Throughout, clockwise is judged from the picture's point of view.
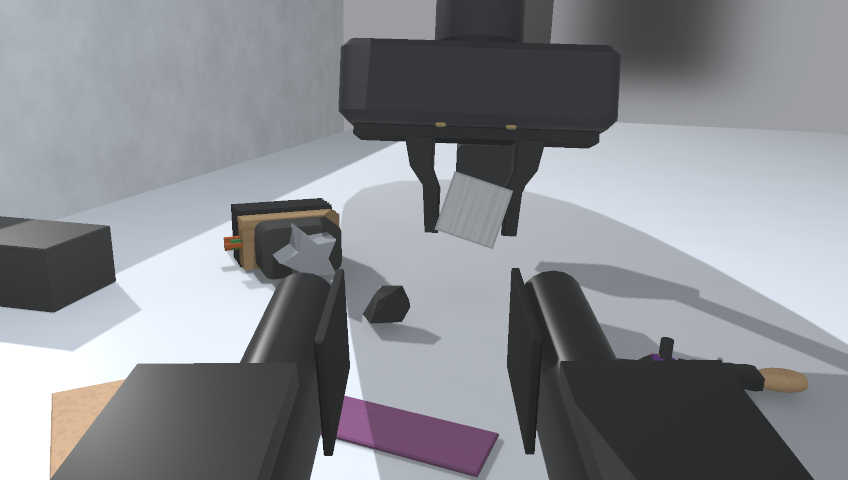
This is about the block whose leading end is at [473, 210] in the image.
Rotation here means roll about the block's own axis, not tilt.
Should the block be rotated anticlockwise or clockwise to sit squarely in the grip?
Anticlockwise

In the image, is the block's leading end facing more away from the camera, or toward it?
Toward
